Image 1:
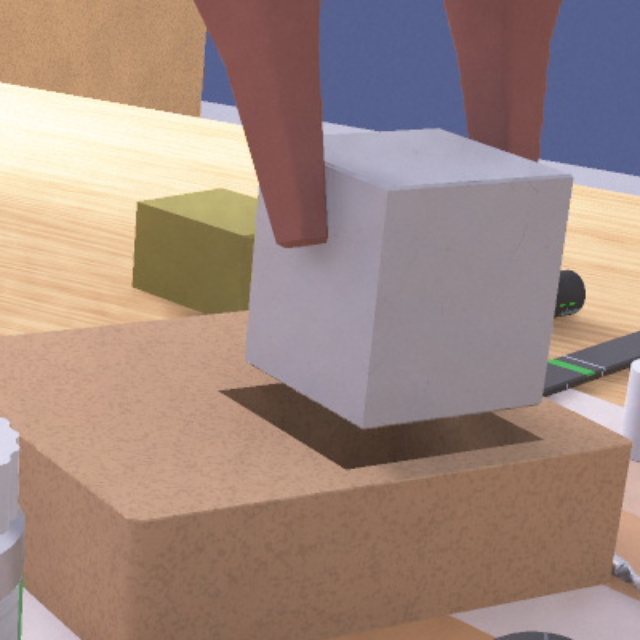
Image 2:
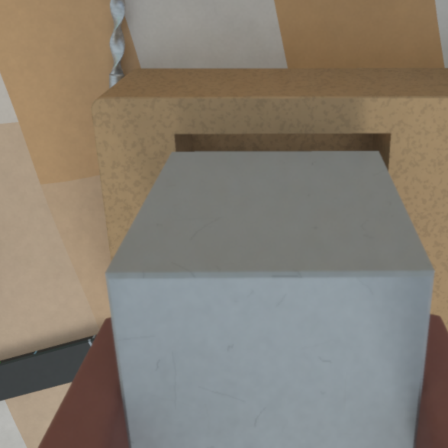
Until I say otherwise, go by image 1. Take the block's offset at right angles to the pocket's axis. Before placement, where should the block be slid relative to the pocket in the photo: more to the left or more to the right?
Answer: It should be slid more to the left.

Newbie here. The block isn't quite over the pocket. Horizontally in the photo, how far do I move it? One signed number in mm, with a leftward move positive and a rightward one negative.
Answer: +1.9 mm
